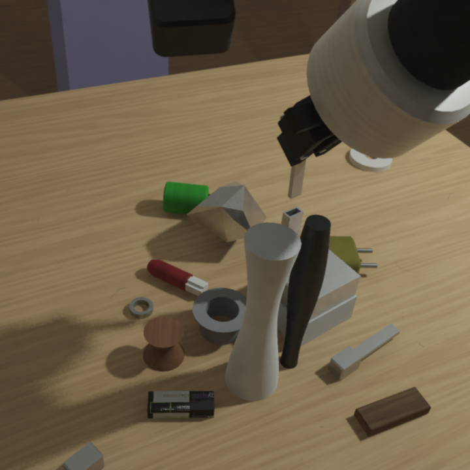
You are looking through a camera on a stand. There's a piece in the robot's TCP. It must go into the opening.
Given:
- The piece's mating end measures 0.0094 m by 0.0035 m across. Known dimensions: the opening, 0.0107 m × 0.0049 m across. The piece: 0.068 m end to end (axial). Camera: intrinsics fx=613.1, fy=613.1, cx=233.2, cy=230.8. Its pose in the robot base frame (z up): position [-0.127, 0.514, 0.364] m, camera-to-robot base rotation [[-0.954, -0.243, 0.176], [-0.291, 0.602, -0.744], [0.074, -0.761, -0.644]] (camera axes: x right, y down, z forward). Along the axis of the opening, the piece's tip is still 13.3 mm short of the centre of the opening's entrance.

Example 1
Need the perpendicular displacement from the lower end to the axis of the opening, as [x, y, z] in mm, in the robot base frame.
[-1.4, 1.3, 0.0]
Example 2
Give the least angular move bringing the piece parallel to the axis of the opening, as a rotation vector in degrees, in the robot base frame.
[0, -2, 0]
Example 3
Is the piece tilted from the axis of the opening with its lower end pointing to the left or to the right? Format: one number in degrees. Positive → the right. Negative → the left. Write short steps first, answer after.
Lower end at [294, 195]
20 mm back along its center line: [297, 171]
If it were straight, that would be at [298, 172]
The difference has a component of 0.9 px to the left
At about 1.48 px/mm, that's 0.9 / 1.48 = 0.6 mm
Its upper end leans asin(0.6 / 20) = 2° that way, so its lower end points to the right
Final answer: 2
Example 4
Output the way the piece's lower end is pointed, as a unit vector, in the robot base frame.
[-0.03, 0.01, -1.00]
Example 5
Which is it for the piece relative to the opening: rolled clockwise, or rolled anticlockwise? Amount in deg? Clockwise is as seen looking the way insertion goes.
Can't tell exactly from this view: probably between 10 deg clockwise and 20 deg anticlockwise. I'd look again from closer, or from another side.
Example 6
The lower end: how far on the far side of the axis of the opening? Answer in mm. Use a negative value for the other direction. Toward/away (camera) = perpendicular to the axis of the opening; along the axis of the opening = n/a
1.5
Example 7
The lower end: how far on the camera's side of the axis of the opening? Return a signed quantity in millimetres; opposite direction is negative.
-1.5
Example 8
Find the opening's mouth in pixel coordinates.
[293, 212]
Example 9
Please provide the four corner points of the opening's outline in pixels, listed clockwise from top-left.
[285, 212], [296, 207], [301, 211], [289, 216]
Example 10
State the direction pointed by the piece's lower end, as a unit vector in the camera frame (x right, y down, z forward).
[-0.05, 0.77, 0.63]
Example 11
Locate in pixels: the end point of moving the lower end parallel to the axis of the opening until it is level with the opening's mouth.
[291, 210]
